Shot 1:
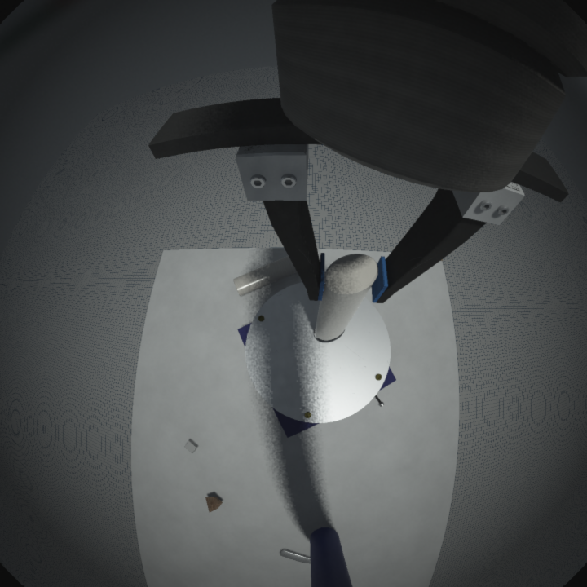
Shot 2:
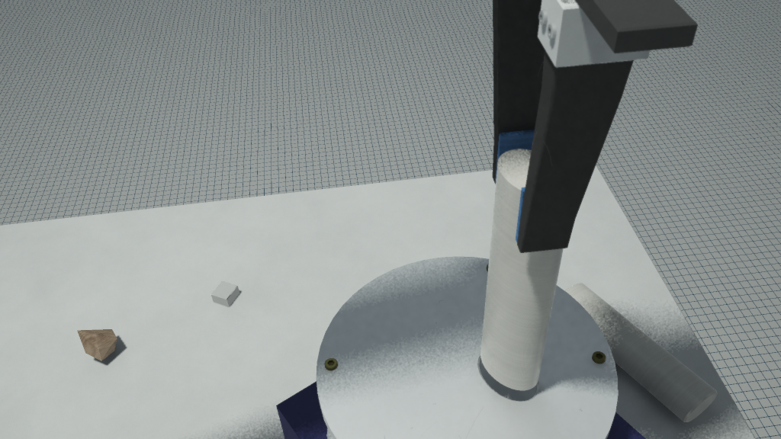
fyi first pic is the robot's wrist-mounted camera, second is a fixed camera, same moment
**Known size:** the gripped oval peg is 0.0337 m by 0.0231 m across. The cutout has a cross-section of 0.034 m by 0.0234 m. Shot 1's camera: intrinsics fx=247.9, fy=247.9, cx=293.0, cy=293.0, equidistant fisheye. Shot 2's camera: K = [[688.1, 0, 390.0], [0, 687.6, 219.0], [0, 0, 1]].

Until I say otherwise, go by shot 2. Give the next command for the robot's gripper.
It's lined up and straight, so slide it straight in.

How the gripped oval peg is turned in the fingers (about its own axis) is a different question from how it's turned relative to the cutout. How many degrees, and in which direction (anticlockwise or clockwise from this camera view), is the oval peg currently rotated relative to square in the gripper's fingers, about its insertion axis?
29.4°, anticlockwise
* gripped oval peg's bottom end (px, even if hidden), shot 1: [330, 328]
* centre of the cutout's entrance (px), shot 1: [329, 329]
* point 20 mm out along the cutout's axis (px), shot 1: [331, 324]
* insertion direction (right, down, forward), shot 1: [0.05, 0.38, 0.93]
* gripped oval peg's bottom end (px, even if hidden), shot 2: [509, 365]
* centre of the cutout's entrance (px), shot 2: [507, 373]
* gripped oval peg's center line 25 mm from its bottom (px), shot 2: [513, 334]
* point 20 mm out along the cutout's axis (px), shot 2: [511, 349]
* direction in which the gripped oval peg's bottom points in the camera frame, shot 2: [0.03, 0.74, 0.67]
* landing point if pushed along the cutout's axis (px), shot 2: [507, 374]
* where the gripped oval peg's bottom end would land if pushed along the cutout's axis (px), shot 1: [329, 329]
